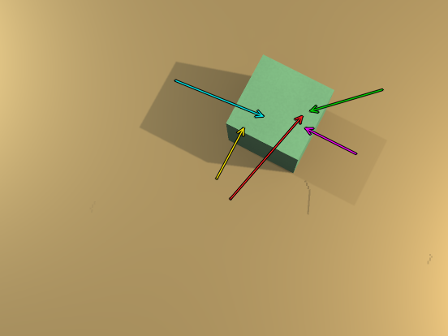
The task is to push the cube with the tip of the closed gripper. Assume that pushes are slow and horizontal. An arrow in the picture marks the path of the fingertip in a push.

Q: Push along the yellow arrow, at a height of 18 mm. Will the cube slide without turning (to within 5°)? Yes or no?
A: No
